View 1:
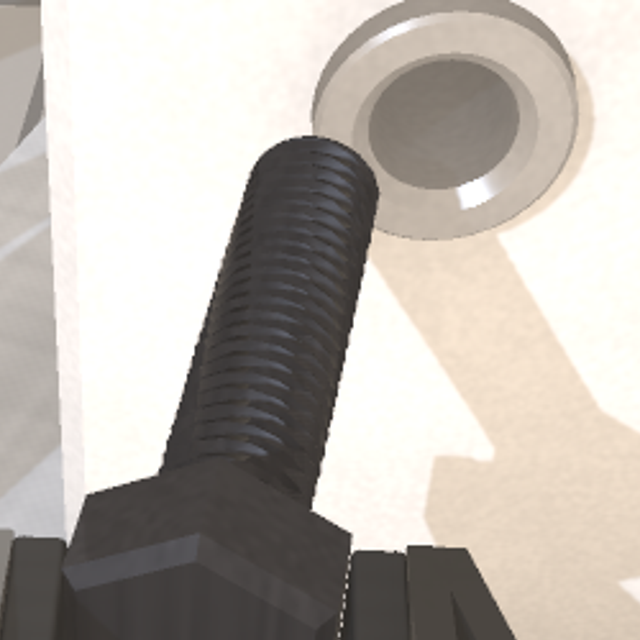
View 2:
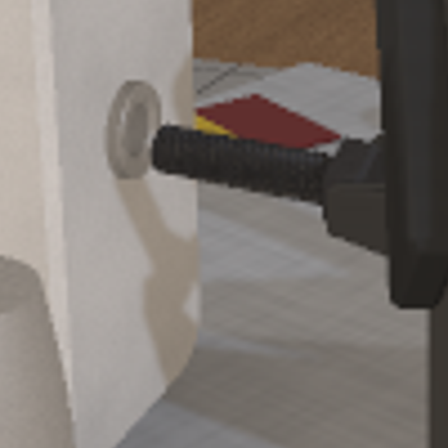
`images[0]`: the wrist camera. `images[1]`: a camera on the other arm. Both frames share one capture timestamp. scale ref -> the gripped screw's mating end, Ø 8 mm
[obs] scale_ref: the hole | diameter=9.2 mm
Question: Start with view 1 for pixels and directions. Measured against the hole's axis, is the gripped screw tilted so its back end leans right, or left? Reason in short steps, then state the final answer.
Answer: Tip at x=313, y=190
30 mm back along its center line: x=220, y=548
If it were straight, that would be at x=317, y=556
The difference has a component of 96.8 px left
At about 20.93 px/mm, that's 96.8 / 20.93 = 4.6 mm
Its back end leans asin(4.6 / 30) = 9° that way, so its tip points right
=> Left
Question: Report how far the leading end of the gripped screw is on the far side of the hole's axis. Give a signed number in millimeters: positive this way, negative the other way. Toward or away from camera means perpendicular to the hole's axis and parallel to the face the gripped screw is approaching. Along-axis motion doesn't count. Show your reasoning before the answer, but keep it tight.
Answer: View 1: tip at x=313, y=190, hole at x=444, y=136
View 2: tip at x=163, y=148, hole at x=142, y=131
Let g be the gap along the axis, d the offset away from view 1's camera, and s the offset to the right in view 1
s ≈ -8.0 mm
In view 1 it looks 1.9 mm out along the axis: 0.55 g + 0.83 d + 0.05 s = 1.9
In view 2 it looks 3.6 mm out along the axis: 0.91 g + 0.21 d + 0.35 s = 3.6
Solving: g = 7.5 mm, d = -2.2 mm
=> -2.2
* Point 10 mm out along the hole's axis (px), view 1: x=454, y=232
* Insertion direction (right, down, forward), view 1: [0.09, -0.75, 0.66]
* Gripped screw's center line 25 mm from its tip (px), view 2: x=305, y=175
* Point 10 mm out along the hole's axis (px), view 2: x=199, y=137
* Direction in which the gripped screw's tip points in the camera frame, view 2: [-0.79, -0.08, 0.61]
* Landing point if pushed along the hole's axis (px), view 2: x=120, y=142
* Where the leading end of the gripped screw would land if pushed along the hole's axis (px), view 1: x=312, y=120
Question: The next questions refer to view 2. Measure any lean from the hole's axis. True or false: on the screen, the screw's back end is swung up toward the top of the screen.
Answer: False
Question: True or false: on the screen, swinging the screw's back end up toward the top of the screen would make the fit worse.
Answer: False
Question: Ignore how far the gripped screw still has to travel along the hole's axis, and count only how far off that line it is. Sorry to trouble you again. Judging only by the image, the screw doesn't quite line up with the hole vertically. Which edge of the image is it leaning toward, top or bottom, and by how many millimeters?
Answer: Bottom, 2.3 mm
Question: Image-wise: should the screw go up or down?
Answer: Up
